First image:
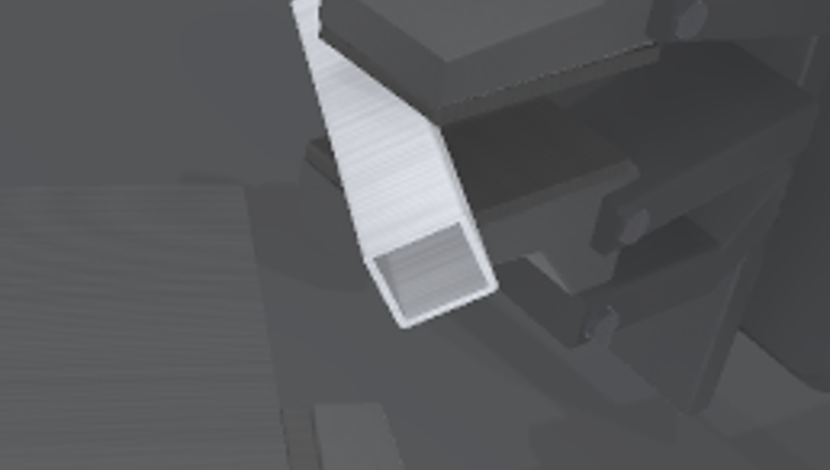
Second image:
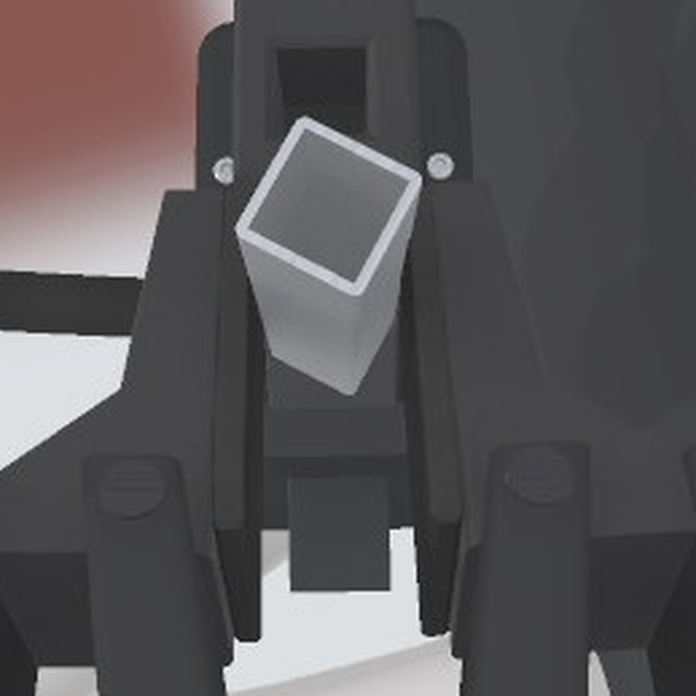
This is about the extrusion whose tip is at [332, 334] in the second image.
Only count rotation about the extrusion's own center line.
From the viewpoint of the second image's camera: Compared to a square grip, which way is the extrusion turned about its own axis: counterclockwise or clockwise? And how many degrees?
clockwise, 30°
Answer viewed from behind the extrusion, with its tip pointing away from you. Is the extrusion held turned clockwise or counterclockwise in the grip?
clockwise
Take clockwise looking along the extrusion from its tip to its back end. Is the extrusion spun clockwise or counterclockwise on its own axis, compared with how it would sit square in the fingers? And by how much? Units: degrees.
counterclockwise, 30°
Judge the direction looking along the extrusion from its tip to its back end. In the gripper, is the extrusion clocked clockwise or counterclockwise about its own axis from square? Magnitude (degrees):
counterclockwise, 30°
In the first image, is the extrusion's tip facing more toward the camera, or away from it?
toward
